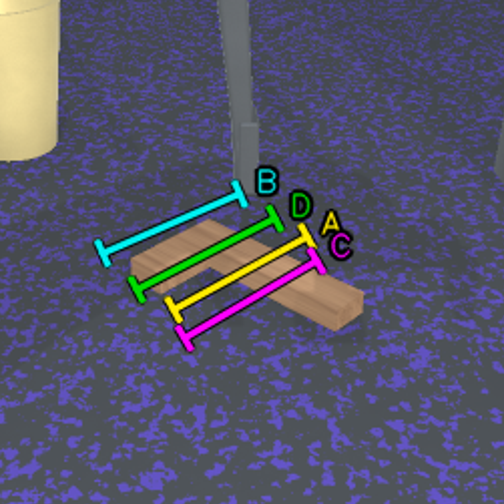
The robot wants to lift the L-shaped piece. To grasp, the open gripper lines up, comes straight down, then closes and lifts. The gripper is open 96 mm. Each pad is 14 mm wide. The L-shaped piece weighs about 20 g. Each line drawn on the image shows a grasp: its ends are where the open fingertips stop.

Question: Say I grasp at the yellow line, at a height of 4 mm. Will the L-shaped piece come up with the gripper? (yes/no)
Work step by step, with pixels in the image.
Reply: Open fingertips: (173, 309) and (307, 236)
Way in: clear.
The fingers overlap it by 8 mm from their tips.
Width at the pads: 20 mm
Once gripped, the pads press on it head-on.
Weight: about 20 g
Center of mass: (242, 268), 7 mm horizontally from the middle of where it's gripped
The pads can hold that.
Answer: yes
